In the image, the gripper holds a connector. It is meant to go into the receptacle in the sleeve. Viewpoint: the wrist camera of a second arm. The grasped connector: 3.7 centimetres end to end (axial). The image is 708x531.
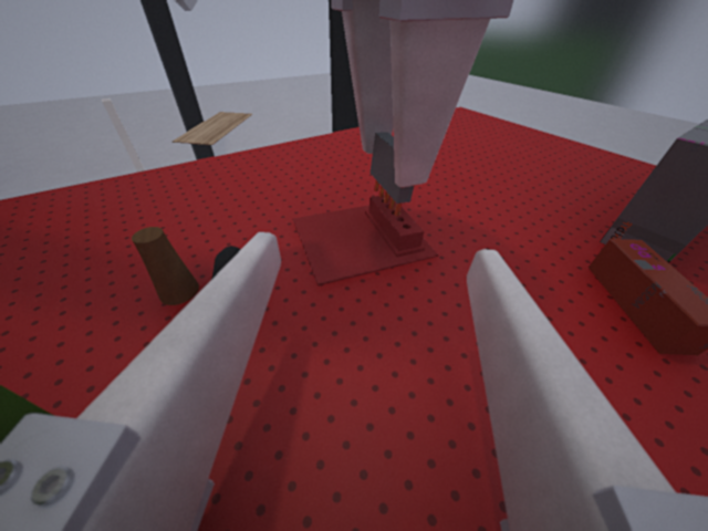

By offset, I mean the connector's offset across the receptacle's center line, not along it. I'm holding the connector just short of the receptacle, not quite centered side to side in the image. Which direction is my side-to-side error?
Leftward.
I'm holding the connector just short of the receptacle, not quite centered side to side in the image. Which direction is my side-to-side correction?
Rightward.
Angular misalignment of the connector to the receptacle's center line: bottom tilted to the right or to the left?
left
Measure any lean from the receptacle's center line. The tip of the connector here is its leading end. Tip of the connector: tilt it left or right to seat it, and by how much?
Right by 3.9°
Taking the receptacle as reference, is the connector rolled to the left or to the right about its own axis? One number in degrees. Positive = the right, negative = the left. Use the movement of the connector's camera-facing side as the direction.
0.2
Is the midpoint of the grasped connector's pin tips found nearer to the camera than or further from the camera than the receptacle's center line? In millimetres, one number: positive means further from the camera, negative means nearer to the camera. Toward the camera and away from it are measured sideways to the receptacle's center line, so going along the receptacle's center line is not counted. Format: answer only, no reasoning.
7.4
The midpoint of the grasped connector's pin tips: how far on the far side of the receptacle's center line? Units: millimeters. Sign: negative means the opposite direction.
7.4
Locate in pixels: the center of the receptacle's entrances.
(395, 212)
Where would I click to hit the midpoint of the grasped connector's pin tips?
(385, 202)
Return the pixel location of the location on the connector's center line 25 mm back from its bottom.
(392, 165)
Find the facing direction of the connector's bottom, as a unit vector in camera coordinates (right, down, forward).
[-0.09, 0.74, 0.66]
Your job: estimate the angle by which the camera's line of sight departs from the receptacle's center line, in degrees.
58.4 degrees
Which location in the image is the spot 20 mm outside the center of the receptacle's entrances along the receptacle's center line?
(398, 183)
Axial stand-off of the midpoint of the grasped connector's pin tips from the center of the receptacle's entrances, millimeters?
2.7 mm
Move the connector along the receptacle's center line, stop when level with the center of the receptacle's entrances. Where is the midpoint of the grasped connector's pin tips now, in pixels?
(385, 205)
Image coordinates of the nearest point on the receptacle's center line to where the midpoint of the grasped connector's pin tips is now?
(395, 208)
